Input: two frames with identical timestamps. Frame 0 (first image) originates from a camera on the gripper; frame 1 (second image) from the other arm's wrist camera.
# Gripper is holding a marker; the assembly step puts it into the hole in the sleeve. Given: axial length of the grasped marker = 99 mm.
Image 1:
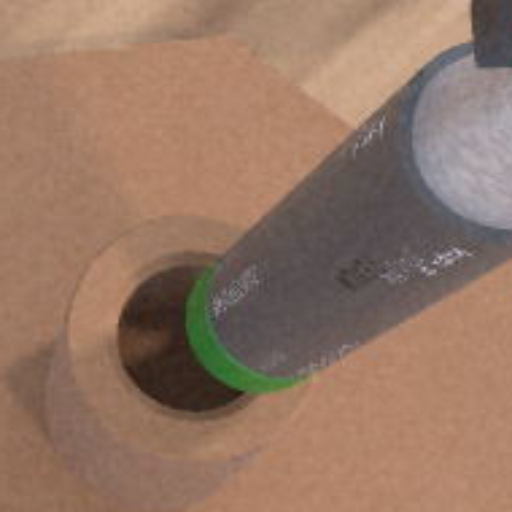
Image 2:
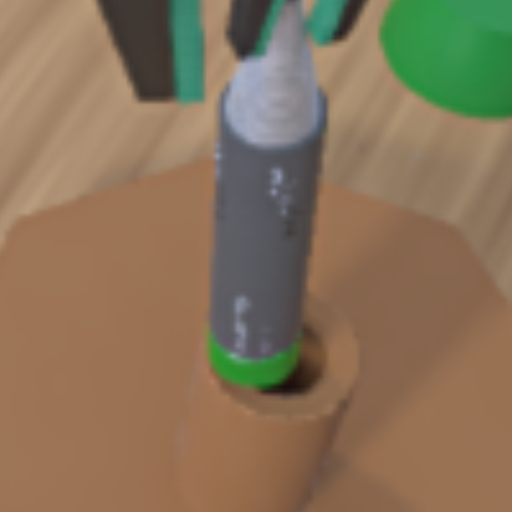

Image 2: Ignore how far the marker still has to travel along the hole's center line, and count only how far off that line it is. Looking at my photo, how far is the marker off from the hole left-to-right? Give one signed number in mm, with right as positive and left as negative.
-5 mm
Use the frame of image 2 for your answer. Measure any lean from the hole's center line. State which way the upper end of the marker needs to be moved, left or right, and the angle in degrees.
Right, 5.8 degrees
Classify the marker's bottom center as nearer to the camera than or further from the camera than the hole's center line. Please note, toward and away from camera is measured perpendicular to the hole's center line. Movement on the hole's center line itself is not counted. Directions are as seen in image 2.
Nearer
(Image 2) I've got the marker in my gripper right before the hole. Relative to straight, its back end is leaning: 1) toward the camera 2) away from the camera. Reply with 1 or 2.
1
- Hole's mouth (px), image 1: (193, 335)
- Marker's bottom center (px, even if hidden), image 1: (255, 323)
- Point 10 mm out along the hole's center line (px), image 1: (206, 314)
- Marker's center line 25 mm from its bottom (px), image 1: (327, 269)
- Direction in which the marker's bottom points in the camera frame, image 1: [-0.06, 0.21, 0.98]
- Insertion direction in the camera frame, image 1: [0.05, 0.23, 0.97]
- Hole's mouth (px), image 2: (281, 351)
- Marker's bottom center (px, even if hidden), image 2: (252, 350)
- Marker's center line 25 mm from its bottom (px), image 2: (259, 269)
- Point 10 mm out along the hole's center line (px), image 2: (291, 319)
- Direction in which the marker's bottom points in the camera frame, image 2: [0.07, 0.53, 0.84]
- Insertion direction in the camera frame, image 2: [-0.04, 0.54, 0.84]
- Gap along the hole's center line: 3 mm
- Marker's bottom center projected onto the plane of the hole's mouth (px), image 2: (249, 361)
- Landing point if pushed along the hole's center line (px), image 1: (250, 330)
